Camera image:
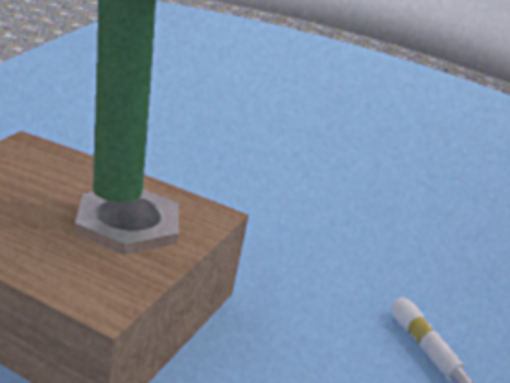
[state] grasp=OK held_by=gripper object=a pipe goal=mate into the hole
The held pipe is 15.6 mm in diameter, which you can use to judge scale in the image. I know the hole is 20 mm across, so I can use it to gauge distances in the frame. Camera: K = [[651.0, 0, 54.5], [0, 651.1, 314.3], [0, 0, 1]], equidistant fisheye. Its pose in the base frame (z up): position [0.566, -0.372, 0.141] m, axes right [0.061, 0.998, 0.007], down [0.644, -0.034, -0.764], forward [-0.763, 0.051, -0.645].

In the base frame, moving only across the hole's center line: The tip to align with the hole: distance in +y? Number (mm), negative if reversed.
3.5

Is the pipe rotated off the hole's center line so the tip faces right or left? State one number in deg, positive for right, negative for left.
0

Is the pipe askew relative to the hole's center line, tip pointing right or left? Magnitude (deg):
0°

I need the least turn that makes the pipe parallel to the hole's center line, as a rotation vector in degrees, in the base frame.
[0, 0, 0]

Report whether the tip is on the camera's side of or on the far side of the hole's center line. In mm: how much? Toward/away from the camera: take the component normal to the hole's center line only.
far side, 2.2 mm

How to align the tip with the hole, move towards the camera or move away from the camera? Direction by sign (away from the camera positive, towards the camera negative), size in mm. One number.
-2.2

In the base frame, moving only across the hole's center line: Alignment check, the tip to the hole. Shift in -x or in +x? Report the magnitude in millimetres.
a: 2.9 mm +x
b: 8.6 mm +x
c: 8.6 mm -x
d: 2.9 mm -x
a

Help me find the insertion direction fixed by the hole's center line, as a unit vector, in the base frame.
[0.00, 0.00, -1.00]
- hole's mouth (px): (128, 212)
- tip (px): (117, 189)
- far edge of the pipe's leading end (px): (118, 178)
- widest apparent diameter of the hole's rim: 64 px
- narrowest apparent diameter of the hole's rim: 33 px
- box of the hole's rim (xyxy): [96, 196, 160, 229]
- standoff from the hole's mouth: 6.5 mm
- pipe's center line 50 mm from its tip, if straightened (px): (127, 31)
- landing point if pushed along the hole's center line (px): (116, 207)
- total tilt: 1°
